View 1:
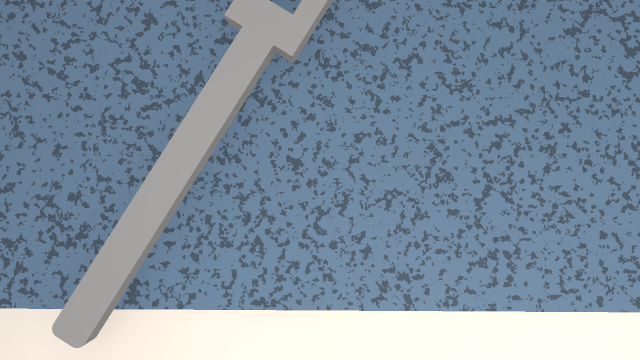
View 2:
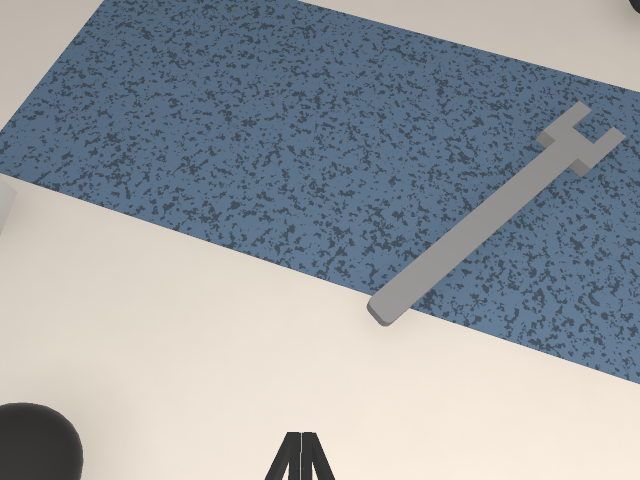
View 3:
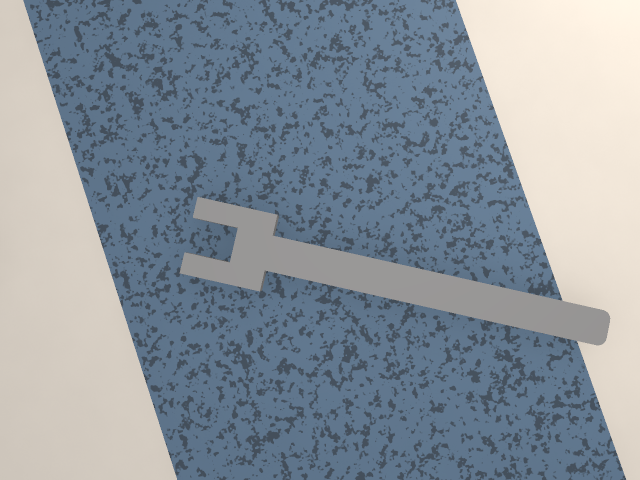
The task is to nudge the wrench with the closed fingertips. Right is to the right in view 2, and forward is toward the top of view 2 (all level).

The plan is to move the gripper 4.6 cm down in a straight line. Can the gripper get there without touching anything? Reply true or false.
true
